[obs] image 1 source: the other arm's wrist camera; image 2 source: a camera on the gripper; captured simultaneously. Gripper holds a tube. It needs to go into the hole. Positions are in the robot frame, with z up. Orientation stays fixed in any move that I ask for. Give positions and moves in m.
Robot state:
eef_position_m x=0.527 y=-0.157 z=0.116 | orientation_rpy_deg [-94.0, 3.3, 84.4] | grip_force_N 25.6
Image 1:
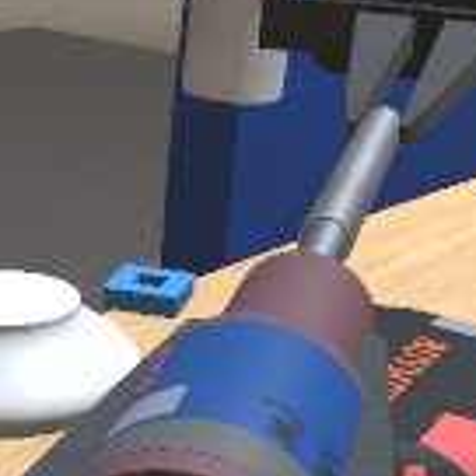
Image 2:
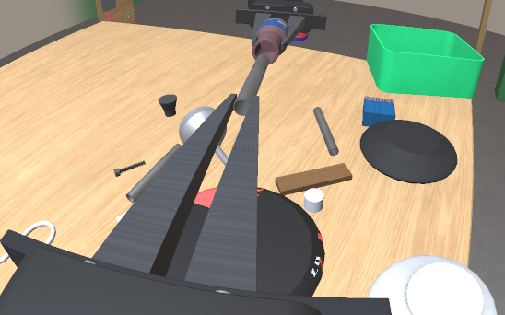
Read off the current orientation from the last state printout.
[-94.0, 3.3, 84.4]
